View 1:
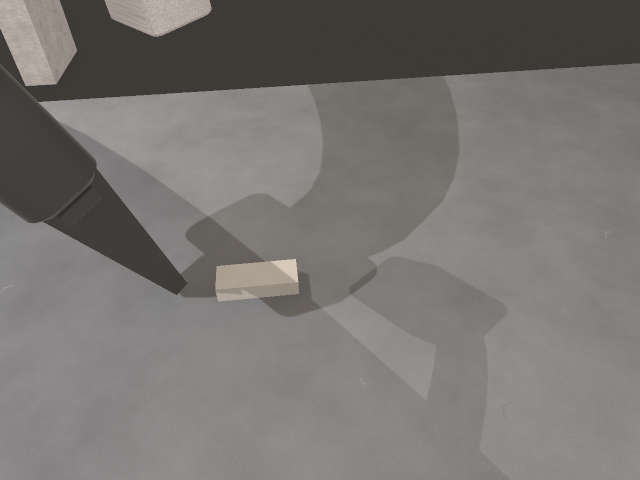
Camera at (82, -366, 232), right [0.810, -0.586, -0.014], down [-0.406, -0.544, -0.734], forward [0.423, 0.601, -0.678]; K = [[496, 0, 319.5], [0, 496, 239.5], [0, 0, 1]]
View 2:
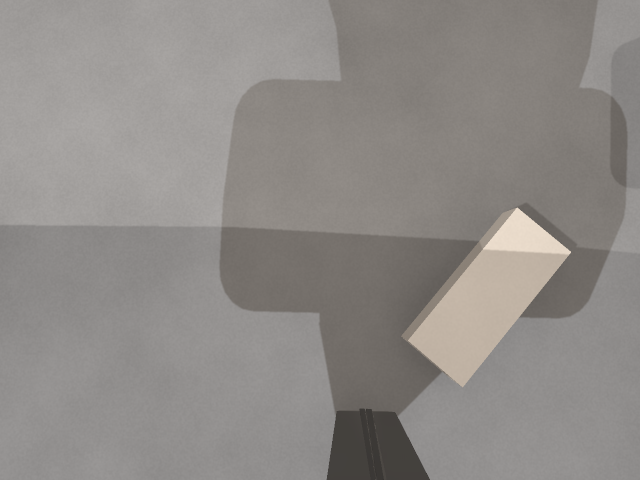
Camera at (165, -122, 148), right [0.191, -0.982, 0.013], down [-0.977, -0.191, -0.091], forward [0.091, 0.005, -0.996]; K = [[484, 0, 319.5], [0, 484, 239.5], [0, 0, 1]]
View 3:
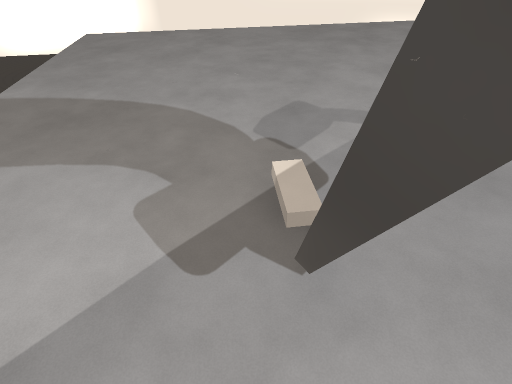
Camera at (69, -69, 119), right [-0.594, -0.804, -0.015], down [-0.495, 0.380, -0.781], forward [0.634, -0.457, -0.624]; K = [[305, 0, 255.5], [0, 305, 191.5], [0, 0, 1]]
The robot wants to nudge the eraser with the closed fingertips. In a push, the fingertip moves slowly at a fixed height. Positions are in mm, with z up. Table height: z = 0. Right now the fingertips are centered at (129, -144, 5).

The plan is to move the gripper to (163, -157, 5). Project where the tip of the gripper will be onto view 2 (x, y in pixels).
(432, 313)

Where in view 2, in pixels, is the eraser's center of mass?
(483, 295)

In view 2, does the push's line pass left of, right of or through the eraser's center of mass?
Left of it

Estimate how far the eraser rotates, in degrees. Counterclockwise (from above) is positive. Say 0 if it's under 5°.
-9
